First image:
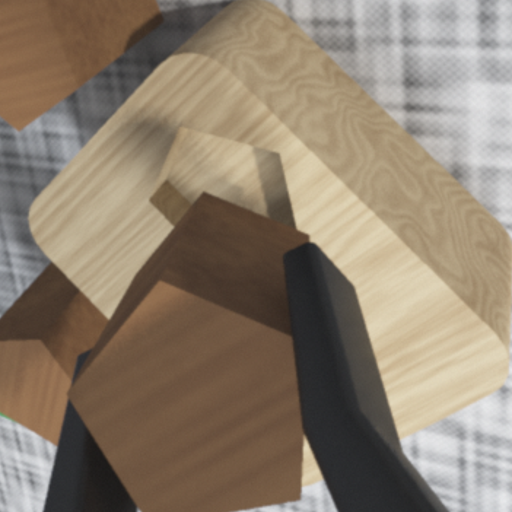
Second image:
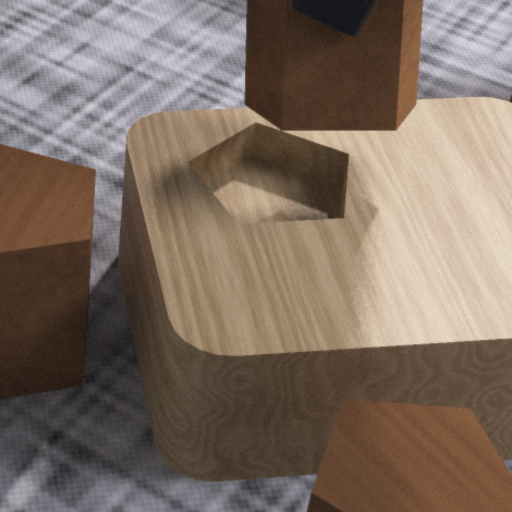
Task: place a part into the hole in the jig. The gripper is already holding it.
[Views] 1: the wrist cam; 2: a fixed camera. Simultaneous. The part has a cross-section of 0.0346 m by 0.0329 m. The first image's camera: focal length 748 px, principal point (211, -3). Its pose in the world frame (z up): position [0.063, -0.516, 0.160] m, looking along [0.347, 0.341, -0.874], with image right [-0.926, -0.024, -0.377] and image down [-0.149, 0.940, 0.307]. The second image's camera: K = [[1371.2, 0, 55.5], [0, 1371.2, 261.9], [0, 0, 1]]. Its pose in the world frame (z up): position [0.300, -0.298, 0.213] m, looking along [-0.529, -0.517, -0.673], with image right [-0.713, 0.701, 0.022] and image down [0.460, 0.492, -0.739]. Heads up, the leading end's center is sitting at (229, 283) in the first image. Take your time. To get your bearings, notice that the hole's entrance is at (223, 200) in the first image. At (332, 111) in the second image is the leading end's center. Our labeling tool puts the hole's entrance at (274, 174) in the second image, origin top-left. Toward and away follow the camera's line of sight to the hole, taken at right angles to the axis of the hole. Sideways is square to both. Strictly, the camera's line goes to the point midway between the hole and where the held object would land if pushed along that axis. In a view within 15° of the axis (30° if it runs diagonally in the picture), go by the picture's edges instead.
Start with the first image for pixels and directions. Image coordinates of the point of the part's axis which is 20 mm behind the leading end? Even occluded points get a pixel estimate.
(215, 334)
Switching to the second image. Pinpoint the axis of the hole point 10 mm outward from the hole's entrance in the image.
(281, 136)
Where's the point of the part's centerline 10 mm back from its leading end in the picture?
(334, 62)
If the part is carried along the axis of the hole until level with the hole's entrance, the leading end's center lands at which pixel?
(320, 173)
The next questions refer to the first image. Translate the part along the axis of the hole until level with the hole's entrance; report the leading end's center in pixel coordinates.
(256, 234)
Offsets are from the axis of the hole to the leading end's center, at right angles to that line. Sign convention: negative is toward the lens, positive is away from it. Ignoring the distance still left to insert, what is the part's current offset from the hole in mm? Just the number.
2.7
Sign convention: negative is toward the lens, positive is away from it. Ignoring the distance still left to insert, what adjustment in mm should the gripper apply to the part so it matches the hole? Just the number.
-2.7
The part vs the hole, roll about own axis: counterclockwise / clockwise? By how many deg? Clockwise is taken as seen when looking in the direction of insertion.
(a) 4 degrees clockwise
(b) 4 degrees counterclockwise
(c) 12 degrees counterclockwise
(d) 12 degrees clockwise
d
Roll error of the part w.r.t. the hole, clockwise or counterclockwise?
Clockwise
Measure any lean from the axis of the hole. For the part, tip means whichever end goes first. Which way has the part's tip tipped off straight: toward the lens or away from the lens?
Away from the lens, by 21°.
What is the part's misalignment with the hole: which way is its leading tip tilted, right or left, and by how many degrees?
Left, 5 degrees
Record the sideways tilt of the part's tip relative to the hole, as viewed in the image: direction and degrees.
Left, 5°
